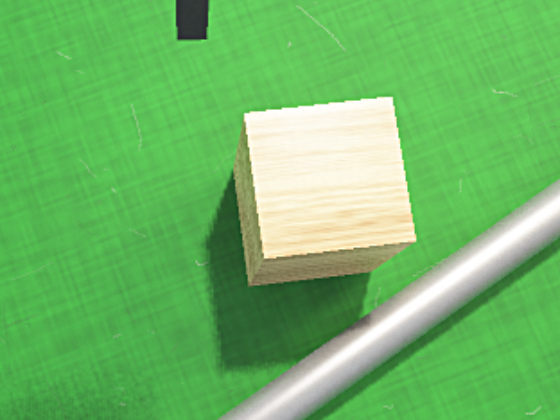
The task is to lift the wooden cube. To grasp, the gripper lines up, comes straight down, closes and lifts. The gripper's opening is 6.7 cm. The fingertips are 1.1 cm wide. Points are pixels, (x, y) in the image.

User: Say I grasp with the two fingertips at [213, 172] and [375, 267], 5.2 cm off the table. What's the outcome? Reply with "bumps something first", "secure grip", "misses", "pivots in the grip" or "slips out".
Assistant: slips out
